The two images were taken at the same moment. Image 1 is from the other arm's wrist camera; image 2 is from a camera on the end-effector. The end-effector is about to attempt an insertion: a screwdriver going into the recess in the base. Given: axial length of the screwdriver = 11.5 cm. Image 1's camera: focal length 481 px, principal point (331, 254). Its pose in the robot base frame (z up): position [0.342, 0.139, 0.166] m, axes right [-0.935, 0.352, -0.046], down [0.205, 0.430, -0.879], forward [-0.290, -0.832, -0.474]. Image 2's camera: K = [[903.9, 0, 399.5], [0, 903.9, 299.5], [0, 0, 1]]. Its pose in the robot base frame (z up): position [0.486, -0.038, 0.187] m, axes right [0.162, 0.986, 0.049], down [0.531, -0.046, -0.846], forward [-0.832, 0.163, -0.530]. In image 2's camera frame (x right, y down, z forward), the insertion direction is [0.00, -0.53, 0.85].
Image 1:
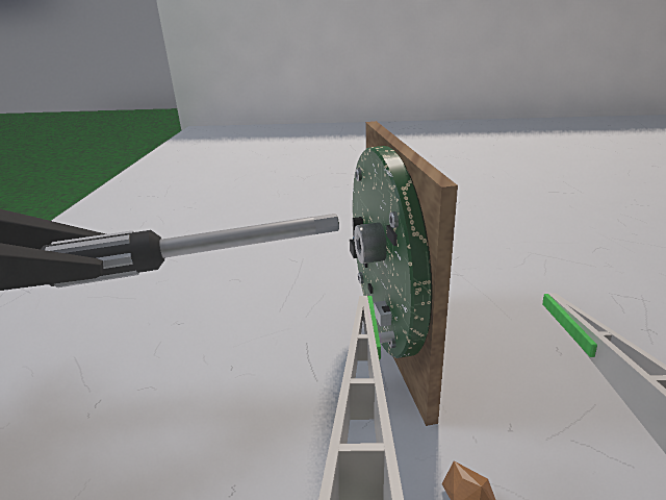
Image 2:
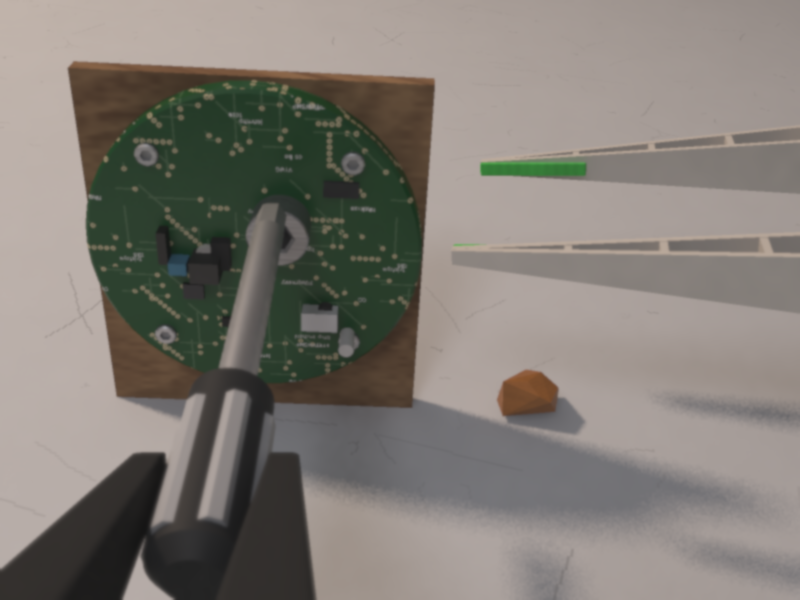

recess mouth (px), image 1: (358, 244)
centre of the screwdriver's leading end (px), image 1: (337, 222)
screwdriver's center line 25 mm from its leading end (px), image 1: (277, 231)
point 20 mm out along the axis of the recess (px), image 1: (312, 250)
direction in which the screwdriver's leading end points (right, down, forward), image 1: [0.97, -0.16, 0.16]
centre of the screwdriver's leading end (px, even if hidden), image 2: (272, 214)
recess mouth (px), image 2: (277, 239)
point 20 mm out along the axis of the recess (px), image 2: (267, 277)
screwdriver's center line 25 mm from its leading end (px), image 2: (261, 265)
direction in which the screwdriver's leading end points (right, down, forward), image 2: [-0.02, -0.55, 0.84]
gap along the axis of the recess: 8.7 mm
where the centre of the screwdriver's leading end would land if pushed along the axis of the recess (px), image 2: (276, 199)
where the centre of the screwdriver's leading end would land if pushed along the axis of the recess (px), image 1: (358, 219)
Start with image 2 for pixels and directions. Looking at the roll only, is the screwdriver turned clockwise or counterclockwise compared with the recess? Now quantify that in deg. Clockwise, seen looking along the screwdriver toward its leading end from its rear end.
2.8° counterclockwise
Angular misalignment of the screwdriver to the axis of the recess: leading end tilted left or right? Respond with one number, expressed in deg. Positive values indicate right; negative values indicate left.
-1.2
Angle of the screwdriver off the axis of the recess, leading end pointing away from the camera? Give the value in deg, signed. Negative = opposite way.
-0.9
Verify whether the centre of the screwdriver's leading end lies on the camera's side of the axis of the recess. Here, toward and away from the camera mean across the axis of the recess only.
yes
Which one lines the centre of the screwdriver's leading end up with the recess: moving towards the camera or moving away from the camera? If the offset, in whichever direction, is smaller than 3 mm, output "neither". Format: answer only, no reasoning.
away
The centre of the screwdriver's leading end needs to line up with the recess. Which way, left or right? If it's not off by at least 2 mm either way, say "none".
right
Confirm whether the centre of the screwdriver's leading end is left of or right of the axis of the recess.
left
